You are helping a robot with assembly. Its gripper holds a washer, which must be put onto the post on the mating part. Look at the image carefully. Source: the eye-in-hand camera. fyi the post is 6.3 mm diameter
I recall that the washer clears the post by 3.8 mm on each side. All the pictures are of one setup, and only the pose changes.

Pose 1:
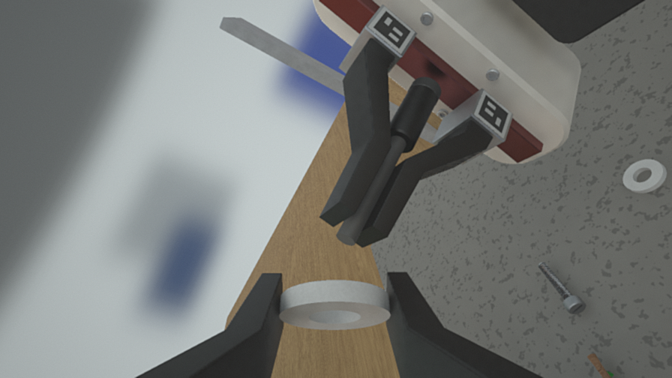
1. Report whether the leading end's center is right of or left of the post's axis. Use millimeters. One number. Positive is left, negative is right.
-5
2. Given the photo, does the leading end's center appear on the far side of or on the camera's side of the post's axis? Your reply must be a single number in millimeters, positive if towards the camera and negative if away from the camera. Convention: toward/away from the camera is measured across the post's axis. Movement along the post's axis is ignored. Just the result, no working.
0
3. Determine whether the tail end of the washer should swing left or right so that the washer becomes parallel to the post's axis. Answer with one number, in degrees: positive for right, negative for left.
-27.0
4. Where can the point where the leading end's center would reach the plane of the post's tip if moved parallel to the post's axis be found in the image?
(359, 248)

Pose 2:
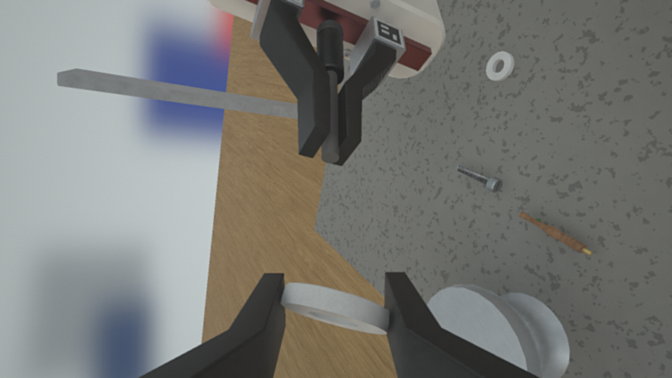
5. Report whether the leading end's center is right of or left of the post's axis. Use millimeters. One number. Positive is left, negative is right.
-2
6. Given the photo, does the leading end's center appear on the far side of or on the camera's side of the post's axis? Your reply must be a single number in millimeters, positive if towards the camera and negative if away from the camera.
0
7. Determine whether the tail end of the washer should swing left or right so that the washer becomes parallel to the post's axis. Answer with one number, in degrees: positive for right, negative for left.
15.0
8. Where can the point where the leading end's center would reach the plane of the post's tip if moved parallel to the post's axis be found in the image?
(335, 158)

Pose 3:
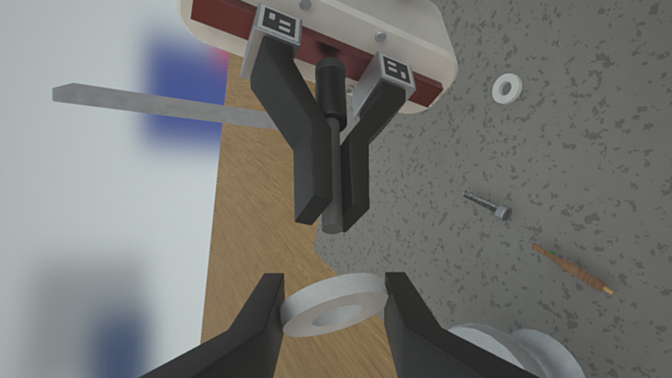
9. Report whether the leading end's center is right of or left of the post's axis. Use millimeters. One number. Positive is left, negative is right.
0
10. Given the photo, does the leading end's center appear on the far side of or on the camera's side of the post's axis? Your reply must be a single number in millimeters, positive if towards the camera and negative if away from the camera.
-5
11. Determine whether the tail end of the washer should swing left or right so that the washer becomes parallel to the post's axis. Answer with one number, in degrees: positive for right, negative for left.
-15.2
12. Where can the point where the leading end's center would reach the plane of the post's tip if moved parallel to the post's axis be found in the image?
(331, 237)

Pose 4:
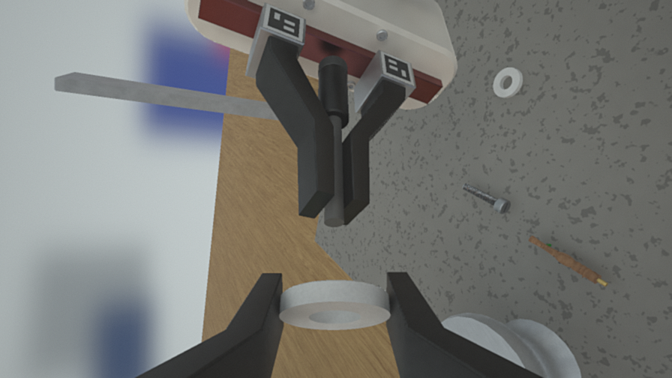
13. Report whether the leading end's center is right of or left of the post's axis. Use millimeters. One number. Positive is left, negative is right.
0
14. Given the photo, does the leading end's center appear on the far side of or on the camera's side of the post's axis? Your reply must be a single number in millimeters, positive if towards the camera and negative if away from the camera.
0
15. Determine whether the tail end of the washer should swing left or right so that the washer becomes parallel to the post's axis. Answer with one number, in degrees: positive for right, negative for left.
0.0
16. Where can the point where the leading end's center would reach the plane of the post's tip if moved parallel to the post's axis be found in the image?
(334, 222)

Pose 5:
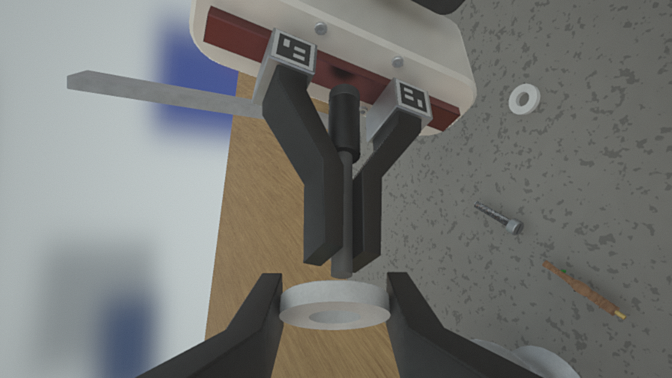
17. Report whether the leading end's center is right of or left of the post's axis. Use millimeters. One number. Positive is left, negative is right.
2
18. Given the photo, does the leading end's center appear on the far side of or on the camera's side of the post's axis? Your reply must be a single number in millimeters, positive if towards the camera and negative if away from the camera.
0
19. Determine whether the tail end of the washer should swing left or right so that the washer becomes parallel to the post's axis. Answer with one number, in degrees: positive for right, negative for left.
-2.0
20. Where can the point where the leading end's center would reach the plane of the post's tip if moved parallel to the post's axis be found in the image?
(335, 275)

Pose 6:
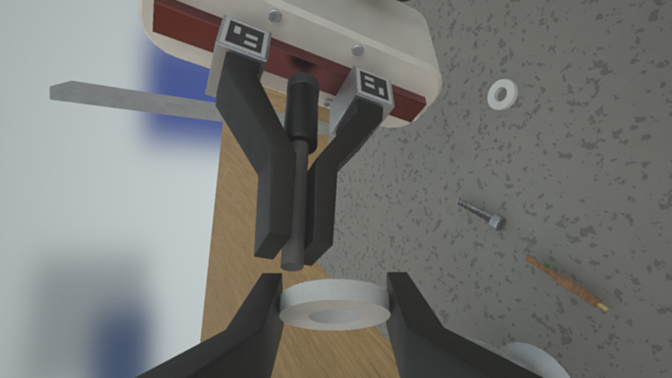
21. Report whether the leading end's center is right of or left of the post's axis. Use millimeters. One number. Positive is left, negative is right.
-12
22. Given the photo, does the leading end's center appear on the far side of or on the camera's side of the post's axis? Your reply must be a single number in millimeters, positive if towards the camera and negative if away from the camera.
-6
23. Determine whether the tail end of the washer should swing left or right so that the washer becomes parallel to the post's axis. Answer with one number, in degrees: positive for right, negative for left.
0.0
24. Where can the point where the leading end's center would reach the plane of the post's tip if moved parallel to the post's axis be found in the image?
(334, 275)

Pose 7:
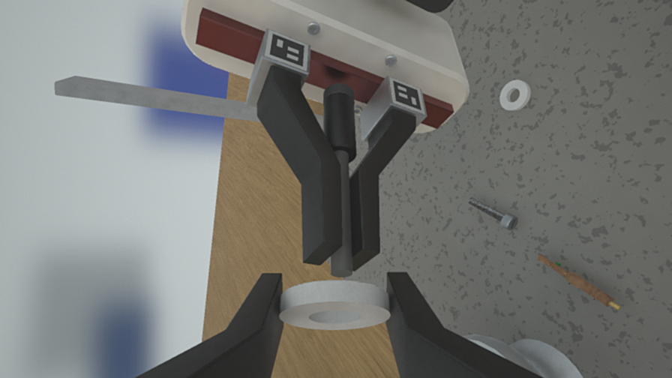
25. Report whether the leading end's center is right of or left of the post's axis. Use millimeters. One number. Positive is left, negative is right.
2
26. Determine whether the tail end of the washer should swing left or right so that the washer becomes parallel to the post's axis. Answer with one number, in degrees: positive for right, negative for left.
-0.2
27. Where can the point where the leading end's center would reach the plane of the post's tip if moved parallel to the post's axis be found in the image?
(334, 273)

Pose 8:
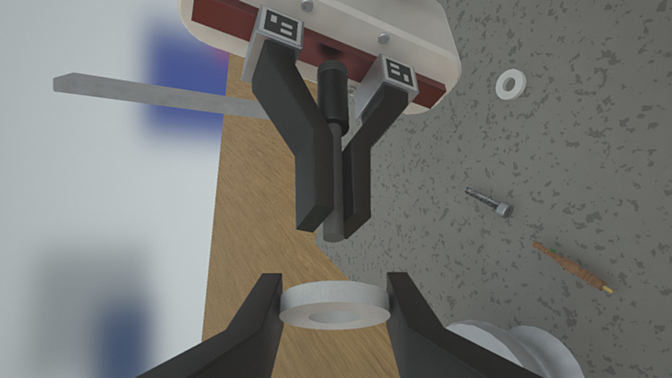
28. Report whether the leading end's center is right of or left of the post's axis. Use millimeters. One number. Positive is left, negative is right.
0
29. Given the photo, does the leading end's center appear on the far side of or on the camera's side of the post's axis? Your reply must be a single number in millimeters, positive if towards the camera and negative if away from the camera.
-3
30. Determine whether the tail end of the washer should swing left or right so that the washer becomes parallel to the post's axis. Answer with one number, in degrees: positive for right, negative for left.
0.0
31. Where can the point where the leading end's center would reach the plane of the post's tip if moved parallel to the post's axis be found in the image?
(334, 242)
